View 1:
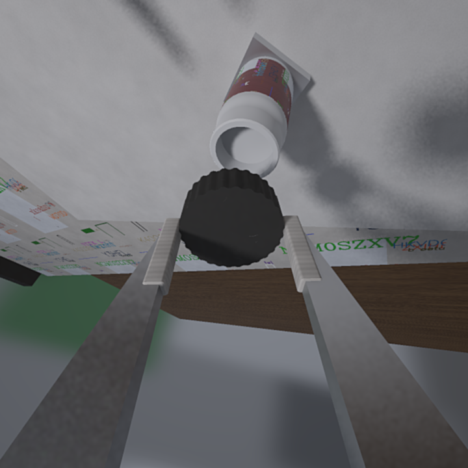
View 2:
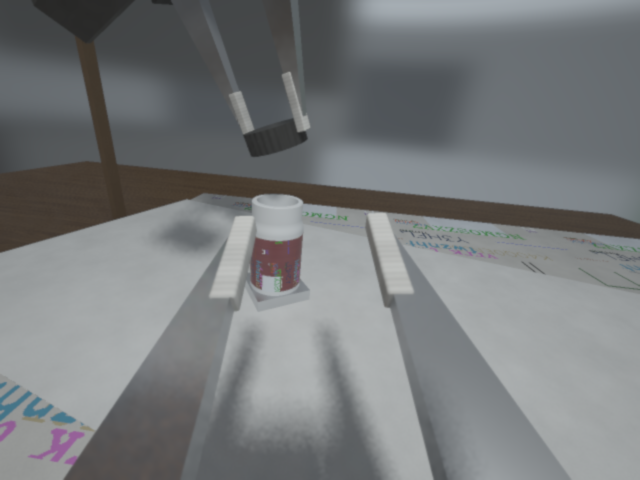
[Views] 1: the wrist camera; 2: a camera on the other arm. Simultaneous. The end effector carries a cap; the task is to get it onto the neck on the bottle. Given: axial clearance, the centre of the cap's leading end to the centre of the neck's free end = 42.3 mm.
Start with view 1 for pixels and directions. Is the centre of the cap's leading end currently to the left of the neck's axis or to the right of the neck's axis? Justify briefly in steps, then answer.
Leading end at [231, 211], neck at [243, 154]
Gap along the axis ≈ 42.3 mm
Pushed straight on, it lands at [247, 158]
Its miss has a component of 5.1 px right
Scale that way ≈ 1.67 px/mm
Offset = 5.1 / 1.67 = 3.1 mm
Answer: Right

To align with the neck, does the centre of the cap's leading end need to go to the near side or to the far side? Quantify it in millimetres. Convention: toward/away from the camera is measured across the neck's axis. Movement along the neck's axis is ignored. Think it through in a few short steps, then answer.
View 1: leading end at [231, 211], neck at [243, 154]
View 2: leading end at [279, 147], neck at [277, 200]
Let g be the gap along the axis, d the offset away from view 1's camera, and s the offset to the right in view 1
s ≈ 3.1 mm
In view 1 it looks 27.6 mm out along the axis: 0.62 g + 0.79 d - 0.01 s = 27.6
In view 2 it looks 41.7 mm out along the axis: 0.96 g + 0.16 d + 0.22 s = 41.7
Solving: g = 42.5 mm, d = 1.7 mm
Answer: 1.7 mm to the near side

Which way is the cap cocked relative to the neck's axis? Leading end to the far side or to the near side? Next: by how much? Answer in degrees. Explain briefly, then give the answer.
Leading end at [231, 211]
10 mm back along its center line: [231, 224]
If it were straight, that would be at [226, 227]
The difference has a component of 3.6 px to the near side
At about 1.18 px/mm, that's 3.6 / 1.18 = 3.1 mm
Its back end leans asin(3.1 / 10) = 18° that way, so its leading end points to the far side
Answer: 18° to the far side

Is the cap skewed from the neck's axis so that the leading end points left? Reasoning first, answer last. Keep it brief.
Leading end at [231, 211]
10 mm back along its center line: [231, 224]
If it were straight, that would be at [226, 227]
The difference has a component of 3.5 px right
At about 2.11 px/mm, that's 3.5 / 2.11 = 1.7 mm
Its back end leans asin(1.7 / 10) = 10° that way, so its leading end points left
Answer: Yes
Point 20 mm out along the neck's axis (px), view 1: [236, 177]
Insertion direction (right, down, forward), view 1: [0.22, -0.81, 0.54]
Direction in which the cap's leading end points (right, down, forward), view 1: [-0.01, -0.66, 0.75]
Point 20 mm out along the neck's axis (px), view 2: [278, 176]
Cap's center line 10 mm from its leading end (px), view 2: [275, 134]
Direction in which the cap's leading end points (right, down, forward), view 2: [0.26, 0.86, 0.45]
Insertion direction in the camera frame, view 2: [-0.08, 0.92, 0.38]
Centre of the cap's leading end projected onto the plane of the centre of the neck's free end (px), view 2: [277, 199]
